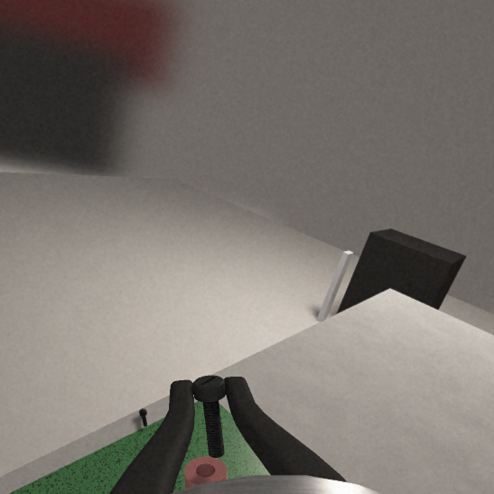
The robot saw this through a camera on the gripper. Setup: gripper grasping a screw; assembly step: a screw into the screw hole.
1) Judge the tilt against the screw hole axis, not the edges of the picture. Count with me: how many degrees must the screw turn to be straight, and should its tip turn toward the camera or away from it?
4 degrees, away from the camera.

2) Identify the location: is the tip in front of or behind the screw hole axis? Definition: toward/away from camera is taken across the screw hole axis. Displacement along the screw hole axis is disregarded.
Behind

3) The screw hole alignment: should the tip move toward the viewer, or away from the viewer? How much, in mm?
Toward, 2.3 mm

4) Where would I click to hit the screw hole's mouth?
x=205, y=470

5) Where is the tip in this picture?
x=216, y=453

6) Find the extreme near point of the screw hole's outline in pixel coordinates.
x=205, y=477

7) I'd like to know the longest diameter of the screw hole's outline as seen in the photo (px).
19 px

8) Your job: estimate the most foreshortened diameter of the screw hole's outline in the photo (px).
13 px

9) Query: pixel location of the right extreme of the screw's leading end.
x=224, y=452

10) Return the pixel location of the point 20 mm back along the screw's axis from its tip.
x=209, y=390

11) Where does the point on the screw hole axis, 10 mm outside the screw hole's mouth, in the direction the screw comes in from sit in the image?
x=203, y=440

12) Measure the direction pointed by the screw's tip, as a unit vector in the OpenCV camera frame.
[0.12, 0.99, 0.10]

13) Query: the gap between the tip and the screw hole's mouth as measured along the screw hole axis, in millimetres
3.8 mm

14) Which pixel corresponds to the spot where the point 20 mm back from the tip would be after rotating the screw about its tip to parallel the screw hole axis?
x=213, y=392

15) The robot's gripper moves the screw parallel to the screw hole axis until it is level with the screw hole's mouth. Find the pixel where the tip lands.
x=217, y=464
